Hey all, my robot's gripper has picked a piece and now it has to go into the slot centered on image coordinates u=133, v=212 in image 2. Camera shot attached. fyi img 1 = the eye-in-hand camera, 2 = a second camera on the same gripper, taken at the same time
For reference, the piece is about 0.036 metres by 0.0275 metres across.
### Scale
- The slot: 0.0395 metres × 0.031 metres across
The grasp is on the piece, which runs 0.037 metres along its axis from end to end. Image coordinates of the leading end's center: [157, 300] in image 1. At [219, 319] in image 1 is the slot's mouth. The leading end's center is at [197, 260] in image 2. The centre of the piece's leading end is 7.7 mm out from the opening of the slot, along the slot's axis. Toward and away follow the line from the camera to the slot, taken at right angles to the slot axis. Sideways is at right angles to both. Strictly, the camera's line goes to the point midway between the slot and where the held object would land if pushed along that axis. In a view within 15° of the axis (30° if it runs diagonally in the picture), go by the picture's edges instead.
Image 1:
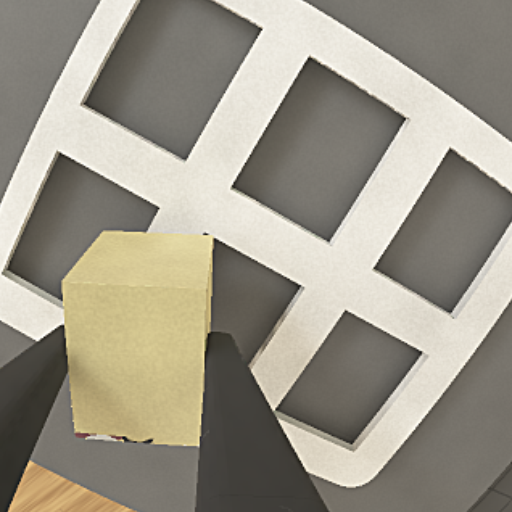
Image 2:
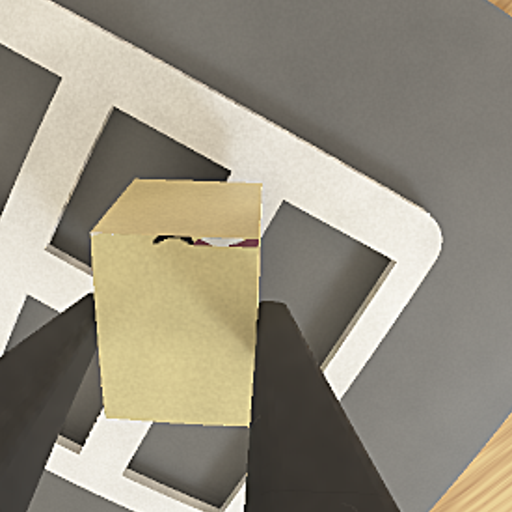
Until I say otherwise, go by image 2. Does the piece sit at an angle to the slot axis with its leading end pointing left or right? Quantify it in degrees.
0°

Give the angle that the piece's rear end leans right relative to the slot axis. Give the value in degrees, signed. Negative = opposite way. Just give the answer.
0

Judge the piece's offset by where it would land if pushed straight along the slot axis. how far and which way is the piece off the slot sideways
17.9 mm right

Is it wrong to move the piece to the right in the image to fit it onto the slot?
Yes

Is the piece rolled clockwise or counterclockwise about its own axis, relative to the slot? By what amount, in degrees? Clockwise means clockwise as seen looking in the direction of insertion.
counterclockwise, 27°
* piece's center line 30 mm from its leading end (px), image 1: [139, 354]
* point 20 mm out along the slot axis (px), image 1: [217, 353]
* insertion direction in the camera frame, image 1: [-0.01, -0.28, 0.96]
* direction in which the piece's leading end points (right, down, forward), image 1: [-0.01, -0.28, 0.96]
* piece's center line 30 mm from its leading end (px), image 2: [180, 319]
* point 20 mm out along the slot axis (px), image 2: [113, 240]
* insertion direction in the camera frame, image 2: [-0.04, -0.26, 0.96]
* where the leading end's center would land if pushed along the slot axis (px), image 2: [201, 248]
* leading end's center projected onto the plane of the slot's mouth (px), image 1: [161, 289]
